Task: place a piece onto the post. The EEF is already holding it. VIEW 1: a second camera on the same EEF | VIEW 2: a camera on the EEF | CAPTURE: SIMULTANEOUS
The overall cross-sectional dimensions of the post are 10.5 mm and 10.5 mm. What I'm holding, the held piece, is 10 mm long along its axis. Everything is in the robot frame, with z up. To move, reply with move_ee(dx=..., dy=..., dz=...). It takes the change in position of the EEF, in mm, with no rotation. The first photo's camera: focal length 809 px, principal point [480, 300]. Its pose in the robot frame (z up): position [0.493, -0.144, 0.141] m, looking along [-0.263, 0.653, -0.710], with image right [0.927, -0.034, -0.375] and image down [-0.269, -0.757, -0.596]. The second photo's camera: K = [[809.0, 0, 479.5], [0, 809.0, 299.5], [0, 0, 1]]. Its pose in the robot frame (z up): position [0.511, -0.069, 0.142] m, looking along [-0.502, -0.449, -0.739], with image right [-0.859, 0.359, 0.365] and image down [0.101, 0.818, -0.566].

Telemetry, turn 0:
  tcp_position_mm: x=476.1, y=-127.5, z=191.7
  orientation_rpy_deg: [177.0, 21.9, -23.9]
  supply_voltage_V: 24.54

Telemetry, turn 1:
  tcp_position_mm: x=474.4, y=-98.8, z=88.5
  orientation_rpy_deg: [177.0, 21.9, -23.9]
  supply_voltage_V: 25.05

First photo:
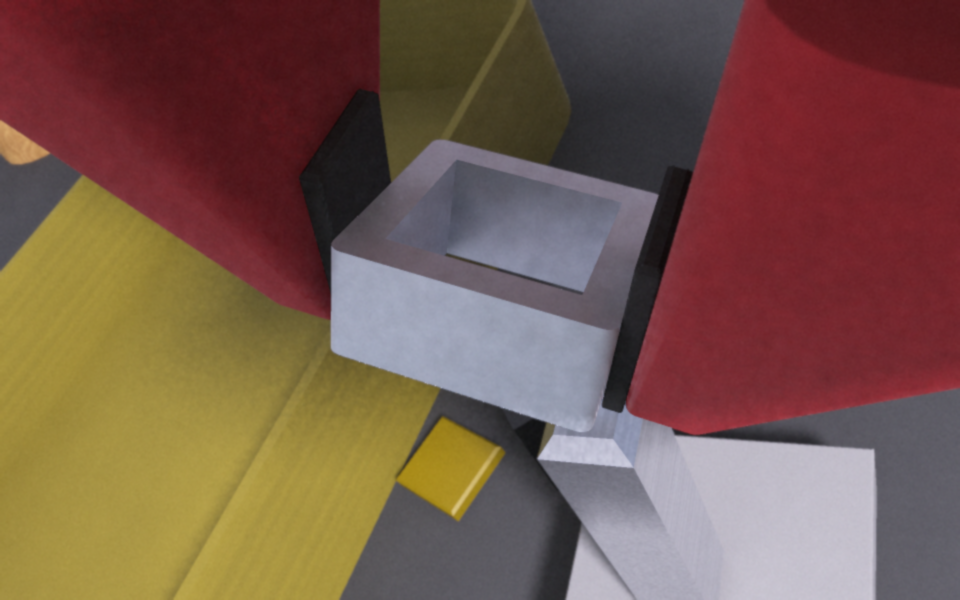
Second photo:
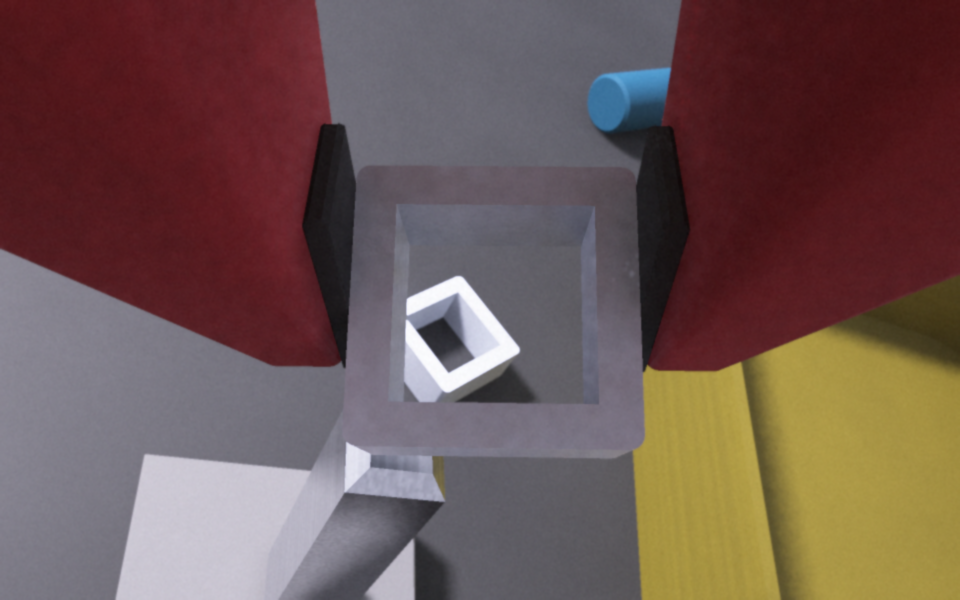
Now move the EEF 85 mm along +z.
move_ee(dx=0.0, dy=0.0, dz=85.0)

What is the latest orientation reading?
[177.0, 21.9, -23.9]

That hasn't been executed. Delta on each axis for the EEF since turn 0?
x=-1.7, y=28.7, z=-103.2
